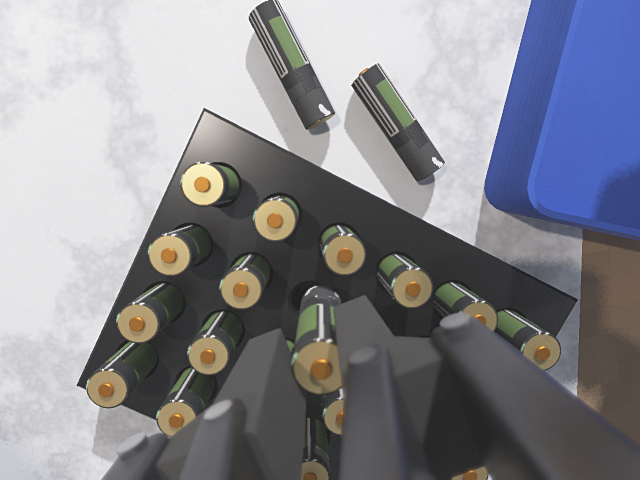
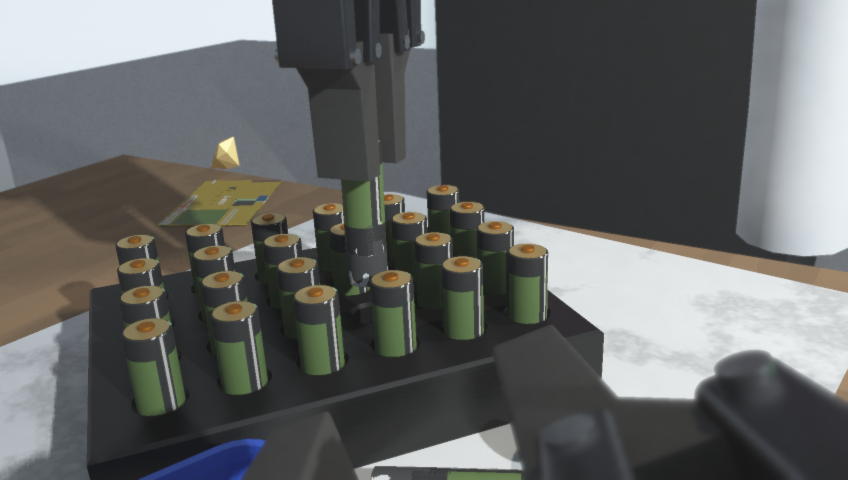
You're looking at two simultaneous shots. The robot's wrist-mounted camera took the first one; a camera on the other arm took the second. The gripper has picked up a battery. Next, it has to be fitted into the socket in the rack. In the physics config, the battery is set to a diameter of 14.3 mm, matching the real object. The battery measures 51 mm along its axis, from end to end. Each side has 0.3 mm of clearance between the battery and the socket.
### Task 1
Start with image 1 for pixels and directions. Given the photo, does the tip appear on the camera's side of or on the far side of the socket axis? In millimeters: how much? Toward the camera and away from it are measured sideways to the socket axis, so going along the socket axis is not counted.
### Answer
3 mm to the camera's side
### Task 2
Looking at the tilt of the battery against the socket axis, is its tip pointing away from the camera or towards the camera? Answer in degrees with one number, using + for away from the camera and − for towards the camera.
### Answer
-1
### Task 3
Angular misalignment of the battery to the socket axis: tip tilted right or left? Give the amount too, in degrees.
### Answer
2° right
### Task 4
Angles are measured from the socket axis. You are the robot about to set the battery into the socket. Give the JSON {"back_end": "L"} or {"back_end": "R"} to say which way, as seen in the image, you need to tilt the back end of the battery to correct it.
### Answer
{"back_end": "R"}
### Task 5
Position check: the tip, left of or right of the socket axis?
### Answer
Right
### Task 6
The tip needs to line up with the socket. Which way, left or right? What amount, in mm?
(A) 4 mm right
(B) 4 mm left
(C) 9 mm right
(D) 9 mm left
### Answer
B
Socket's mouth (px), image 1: (309, 301)
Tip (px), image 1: (320, 304)
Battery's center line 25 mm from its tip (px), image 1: (321, 329)
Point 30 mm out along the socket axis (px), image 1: (310, 327)
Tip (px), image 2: (368, 279)
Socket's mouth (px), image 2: (372, 312)
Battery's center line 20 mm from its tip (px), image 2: (364, 227)
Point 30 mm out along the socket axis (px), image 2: (366, 237)
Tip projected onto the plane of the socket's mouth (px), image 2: (371, 318)
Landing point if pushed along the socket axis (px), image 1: (319, 293)
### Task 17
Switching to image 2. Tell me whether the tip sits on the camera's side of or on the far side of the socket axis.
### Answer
Camera's side
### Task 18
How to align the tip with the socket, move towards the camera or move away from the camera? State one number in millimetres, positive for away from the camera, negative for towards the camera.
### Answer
5
